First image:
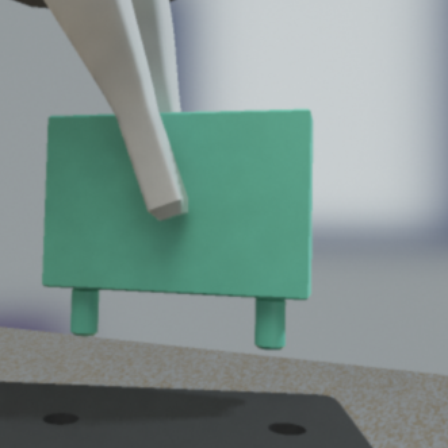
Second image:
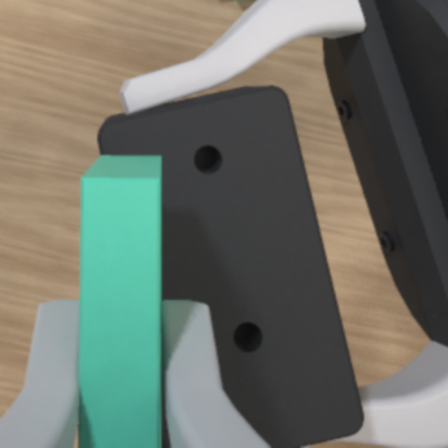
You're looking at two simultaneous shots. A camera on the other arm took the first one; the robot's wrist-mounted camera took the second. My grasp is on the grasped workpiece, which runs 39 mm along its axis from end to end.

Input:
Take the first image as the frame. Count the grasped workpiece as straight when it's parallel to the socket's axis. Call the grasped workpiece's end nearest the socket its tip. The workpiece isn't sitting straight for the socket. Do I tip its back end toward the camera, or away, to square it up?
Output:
Toward
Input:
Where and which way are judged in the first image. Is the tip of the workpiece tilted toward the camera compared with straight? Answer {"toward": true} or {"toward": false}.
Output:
{"toward": true}
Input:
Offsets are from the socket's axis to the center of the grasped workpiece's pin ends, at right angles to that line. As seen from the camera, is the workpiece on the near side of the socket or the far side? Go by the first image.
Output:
far
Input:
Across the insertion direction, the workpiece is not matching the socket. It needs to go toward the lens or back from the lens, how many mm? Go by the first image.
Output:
Toward the lens, 18 mm.
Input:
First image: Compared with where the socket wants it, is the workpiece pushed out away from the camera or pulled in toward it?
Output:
Pushed out
